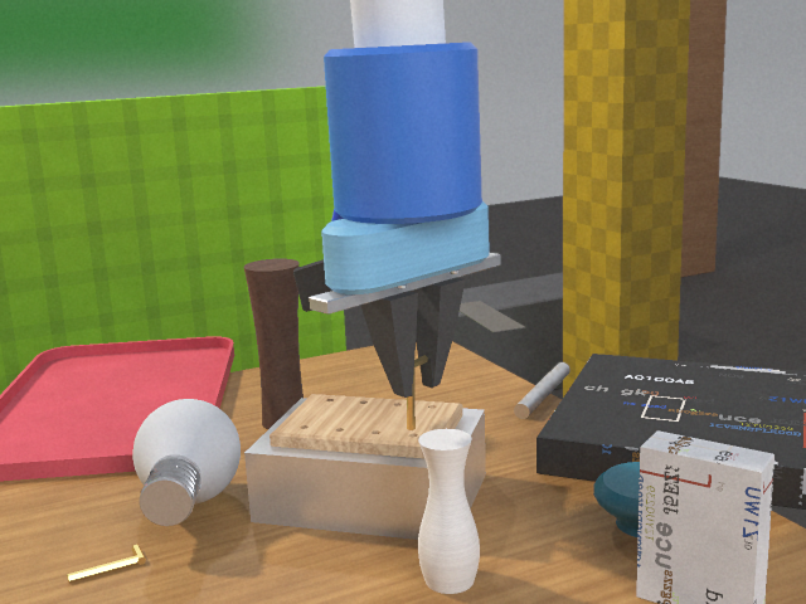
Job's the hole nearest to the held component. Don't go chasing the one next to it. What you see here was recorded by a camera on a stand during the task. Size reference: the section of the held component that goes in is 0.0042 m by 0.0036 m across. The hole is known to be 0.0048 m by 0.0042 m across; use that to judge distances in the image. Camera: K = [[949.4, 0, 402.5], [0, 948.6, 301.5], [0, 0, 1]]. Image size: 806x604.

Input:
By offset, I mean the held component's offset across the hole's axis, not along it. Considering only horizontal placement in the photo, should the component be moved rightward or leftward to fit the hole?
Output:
It should be moved rightward.
